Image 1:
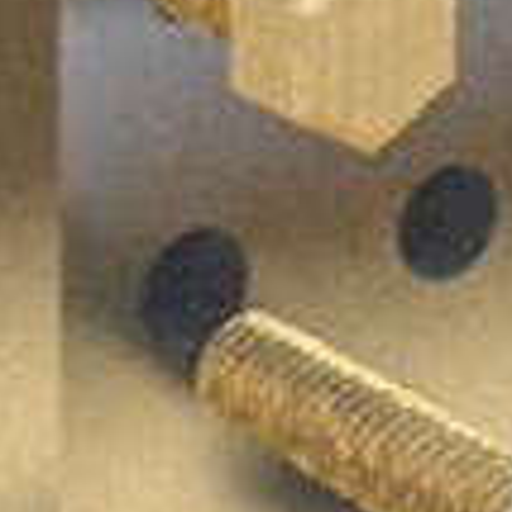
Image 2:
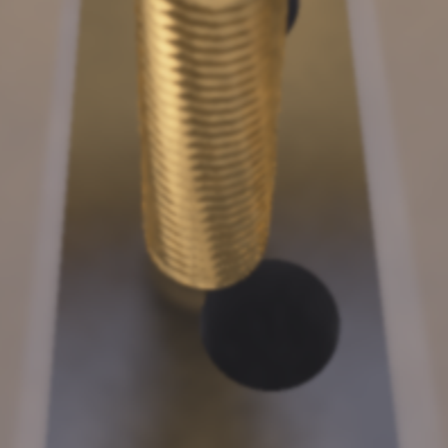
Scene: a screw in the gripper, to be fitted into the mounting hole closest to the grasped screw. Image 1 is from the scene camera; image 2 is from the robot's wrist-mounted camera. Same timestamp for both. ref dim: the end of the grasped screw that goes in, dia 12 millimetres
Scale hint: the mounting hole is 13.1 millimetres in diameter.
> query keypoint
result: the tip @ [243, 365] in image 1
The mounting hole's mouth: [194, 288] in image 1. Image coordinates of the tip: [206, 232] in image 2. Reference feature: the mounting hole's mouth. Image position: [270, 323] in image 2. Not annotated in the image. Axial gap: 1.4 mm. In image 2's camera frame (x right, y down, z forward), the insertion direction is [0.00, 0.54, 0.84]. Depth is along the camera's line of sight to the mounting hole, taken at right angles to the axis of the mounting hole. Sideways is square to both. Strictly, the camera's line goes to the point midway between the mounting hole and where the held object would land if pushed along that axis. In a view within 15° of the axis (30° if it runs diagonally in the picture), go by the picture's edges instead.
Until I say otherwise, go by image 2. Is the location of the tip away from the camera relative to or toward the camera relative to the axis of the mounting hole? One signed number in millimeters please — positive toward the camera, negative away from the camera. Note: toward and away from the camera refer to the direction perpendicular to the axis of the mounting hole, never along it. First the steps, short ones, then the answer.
Image 2: tip at [206, 232], mounting hole at [270, 323]
Image 1: tip at [243, 365], mounting hole at [194, 288]
Let g be the gap along the axis, d the offset away from image 2's camera, and s the offset to the right in image 2
s ≈ -6.3 mm
In image 2 it looks 7.9 mm out along the axis: 0.36 g + 0.93 d + 0.04 s = 7.9
In image 1 it looks 8.0 mm out along the axis: 0.66 g + 0.36 d - 0.65 s = 8.0
Solving: g = 1.4 mm, d = 8.2 mm
Answer: -8.2

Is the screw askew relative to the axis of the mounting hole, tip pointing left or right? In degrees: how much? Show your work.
Tip at [206, 232]
30 mm back along its center line: [209, 87]
If it were straight, that would be at [209, 87]
The difference has a component of 0.0 px left
At about 12.06 px/mm, that's 0.0 / 12.06 = 0.0 mm
Its rear end leans asin(0.0 / 30) = 0° that way
Answer: 0 degrees

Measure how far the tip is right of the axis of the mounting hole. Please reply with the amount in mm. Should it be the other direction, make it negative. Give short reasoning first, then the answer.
Tip at [206, 232], mounting hole at [270, 323]
Gap along the axis ≈ 1.4 mm
Pushed straight in, it lands at [206, 238]
Its miss has a component of 67.4 px left
Scale that way ≈ 10.67 px/mm
Offset = 67.4 / 10.67 = 6.3 mm
Answer: -6.3
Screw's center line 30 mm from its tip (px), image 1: [430, 478]
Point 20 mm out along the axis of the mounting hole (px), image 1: [315, 360]
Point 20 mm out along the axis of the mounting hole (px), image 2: [277, 237]
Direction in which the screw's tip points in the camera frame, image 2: [0.00, 0.54, 0.84]
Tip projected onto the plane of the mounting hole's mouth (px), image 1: [235, 360]

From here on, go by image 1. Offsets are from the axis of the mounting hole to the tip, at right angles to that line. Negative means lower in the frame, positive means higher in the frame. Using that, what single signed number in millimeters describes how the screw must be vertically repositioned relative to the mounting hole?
+4.0 mm
